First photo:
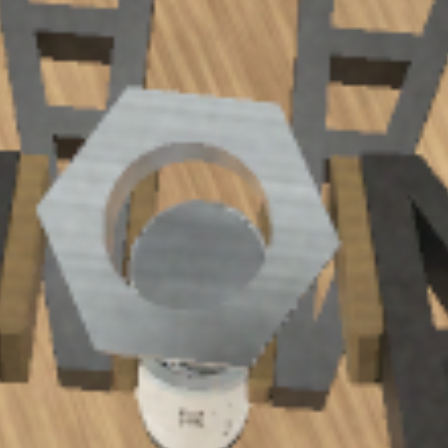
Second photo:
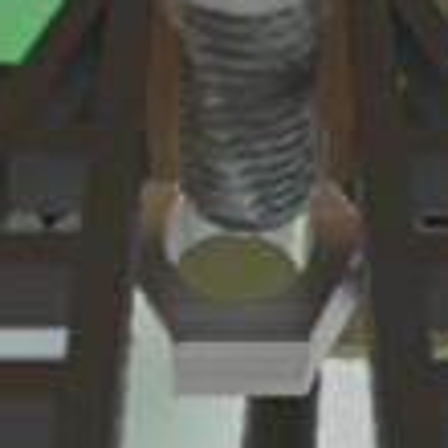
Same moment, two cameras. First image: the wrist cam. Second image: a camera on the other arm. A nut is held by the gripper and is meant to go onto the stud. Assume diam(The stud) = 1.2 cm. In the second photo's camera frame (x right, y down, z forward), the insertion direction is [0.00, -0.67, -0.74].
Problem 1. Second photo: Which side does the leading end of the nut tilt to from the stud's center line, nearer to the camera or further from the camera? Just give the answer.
Nearer
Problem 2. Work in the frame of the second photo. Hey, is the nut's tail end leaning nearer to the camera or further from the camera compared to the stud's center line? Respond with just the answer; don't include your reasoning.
Further
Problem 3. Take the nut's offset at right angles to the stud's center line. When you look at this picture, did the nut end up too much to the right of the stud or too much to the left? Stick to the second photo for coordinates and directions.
left
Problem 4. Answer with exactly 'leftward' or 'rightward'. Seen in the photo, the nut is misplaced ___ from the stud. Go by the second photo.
leftward
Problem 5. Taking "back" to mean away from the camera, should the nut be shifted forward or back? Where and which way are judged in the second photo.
back
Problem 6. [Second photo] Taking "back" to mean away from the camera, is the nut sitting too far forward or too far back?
too far forward
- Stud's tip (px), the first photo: (199, 269)
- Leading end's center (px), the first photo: (192, 239)
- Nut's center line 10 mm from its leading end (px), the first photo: (187, 226)
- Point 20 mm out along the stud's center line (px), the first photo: (201, 222)
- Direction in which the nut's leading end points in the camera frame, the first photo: [0.05, 0.11, 0.99]
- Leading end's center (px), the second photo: (238, 234)
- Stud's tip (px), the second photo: (247, 177)
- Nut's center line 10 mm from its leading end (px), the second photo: (235, 292)
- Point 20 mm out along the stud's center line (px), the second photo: (247, 313)
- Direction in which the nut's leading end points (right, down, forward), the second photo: [0.03, -0.60, -0.80]
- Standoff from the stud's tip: 6.0 mm
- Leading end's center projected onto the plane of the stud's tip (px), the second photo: (238, 191)
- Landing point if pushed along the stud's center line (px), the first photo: (192, 252)
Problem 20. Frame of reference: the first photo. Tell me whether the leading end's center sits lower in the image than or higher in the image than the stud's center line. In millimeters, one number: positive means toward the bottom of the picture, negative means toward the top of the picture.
-1.4
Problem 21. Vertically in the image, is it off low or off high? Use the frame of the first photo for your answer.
High
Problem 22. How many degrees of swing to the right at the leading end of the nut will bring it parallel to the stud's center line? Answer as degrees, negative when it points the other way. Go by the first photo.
-2
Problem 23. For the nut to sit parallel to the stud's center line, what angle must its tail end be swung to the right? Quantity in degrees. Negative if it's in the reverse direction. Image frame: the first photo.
2
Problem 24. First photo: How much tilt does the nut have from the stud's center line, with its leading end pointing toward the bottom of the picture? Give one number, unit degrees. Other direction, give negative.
-5
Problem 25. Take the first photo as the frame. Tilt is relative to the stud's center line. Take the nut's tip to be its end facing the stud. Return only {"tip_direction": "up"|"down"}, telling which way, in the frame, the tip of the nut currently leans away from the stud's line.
{"tip_direction": "up"}
